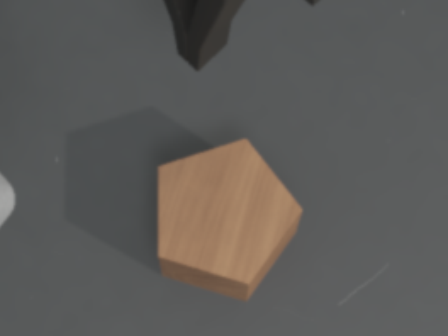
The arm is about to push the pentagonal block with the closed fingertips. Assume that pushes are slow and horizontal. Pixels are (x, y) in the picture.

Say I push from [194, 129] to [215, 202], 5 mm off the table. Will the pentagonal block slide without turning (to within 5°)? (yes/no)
yes
